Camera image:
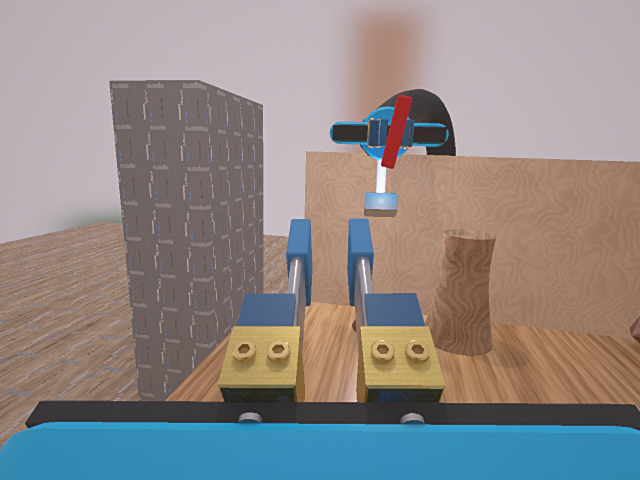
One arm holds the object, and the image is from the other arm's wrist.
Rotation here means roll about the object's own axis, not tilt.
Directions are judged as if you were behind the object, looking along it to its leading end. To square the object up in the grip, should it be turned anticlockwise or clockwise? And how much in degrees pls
10° clockwise

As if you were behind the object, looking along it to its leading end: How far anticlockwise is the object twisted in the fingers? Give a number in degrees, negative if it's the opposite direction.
10

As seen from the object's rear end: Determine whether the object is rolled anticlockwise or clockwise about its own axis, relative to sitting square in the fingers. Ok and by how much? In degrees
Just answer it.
10° anticlockwise
